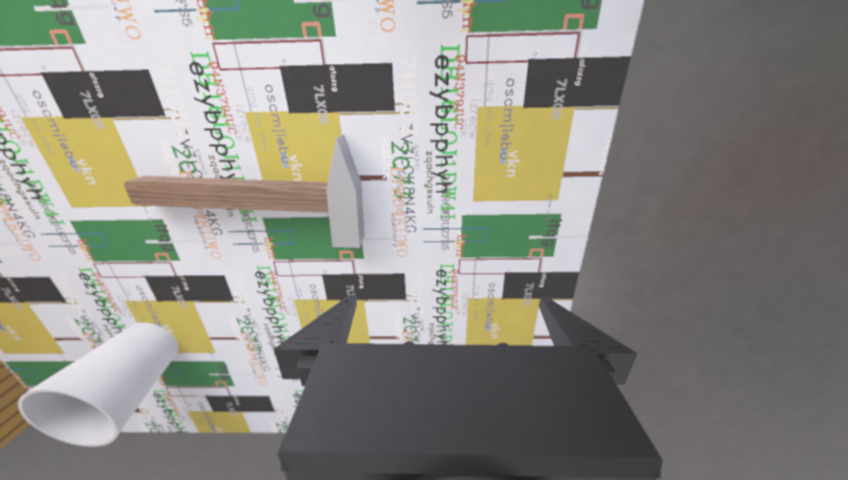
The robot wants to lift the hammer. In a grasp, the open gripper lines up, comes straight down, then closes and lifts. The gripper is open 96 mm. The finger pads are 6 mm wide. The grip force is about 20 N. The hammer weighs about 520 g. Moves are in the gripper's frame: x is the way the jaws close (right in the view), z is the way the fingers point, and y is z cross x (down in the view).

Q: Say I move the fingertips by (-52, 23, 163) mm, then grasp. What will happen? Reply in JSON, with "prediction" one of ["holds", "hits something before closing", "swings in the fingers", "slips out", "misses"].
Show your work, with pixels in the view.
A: Open fingertips: (342, 218) and (435, 219)
Their height above the table: 5 mm
Way in: a finger hits the hammer at (332, 224).
Answer: {"prediction": "hits something before closing"}
